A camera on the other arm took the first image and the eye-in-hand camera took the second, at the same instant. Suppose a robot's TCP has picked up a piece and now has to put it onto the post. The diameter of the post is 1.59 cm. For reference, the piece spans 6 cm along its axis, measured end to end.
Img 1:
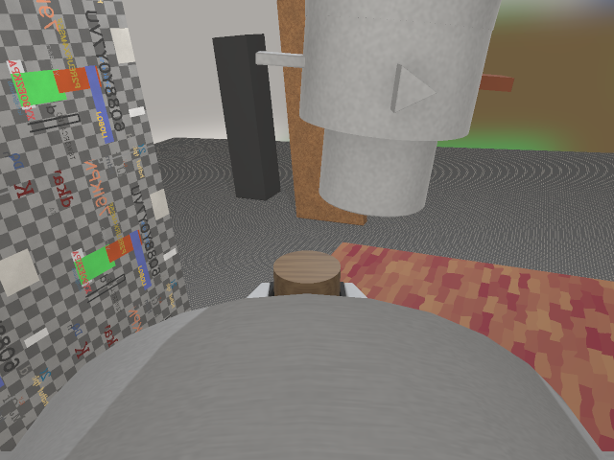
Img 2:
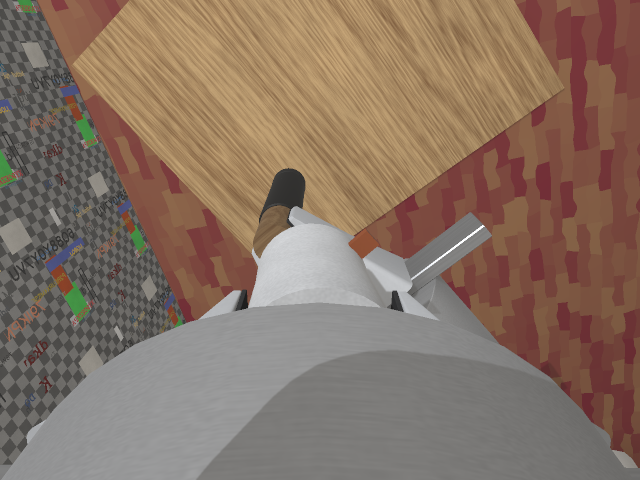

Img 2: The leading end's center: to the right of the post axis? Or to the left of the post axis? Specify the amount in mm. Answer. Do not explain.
13 mm right
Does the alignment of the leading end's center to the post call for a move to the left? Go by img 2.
Yes
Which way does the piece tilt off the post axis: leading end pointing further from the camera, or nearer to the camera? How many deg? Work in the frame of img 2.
3° further
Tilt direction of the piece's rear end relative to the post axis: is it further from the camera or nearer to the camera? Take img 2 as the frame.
Nearer
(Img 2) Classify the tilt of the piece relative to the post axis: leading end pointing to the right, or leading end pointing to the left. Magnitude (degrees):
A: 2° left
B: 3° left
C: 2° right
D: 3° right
B
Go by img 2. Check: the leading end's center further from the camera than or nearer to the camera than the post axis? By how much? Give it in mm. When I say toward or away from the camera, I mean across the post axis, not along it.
7 mm nearer
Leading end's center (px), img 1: (371, 196)
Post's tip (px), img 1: (307, 265)
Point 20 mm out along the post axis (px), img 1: (307, 184)
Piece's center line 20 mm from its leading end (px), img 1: (385, 96)
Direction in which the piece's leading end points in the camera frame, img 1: [-0.07, 0.91, 0.41]
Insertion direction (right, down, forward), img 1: [0.00, 0.91, 0.41]
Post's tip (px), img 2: (274, 245)
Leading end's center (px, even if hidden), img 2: (309, 255)
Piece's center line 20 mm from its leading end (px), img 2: (311, 280)
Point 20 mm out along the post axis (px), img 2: (268, 268)
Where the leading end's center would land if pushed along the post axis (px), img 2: (310, 233)
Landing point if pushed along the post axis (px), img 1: (365, 277)
